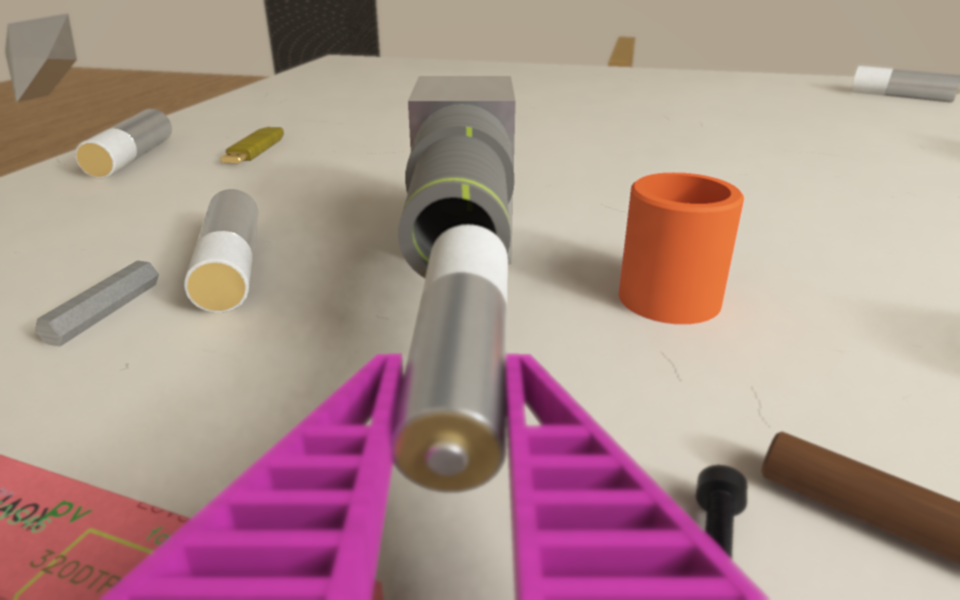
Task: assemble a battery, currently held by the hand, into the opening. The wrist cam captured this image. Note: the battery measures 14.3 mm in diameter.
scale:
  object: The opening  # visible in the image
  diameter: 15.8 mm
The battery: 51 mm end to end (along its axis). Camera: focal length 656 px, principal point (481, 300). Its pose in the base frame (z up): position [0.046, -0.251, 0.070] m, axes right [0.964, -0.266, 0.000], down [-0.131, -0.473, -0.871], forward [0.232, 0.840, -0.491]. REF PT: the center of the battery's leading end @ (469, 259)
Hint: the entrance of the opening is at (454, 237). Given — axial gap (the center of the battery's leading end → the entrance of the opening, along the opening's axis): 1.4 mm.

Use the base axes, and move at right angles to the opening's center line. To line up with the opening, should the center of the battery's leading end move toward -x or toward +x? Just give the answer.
-x

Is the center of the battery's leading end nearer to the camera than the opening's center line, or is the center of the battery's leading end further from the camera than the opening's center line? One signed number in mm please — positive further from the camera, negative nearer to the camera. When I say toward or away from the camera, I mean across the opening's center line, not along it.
+3.6

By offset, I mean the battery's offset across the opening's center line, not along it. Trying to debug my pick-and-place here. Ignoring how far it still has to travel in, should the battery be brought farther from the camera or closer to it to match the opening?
Closer

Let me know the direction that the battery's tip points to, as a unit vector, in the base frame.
[0.30, 0.95, 0.04]

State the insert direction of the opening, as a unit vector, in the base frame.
[0.27, 0.96, 0.00]

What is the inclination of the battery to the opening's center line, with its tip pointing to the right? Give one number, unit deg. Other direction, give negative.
+2

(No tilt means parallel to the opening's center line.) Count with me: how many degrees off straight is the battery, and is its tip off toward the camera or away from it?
3 degrees, toward the camera.

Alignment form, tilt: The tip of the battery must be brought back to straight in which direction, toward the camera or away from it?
The tip must be brought back 3° away from the camera.

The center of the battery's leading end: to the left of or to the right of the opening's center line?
Right
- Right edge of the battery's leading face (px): (507, 262)
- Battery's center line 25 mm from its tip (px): (460, 336)
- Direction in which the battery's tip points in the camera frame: [0.04, -0.53, 0.85]
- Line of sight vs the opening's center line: 24°
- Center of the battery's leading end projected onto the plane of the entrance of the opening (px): (469, 255)
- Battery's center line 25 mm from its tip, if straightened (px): (465, 330)
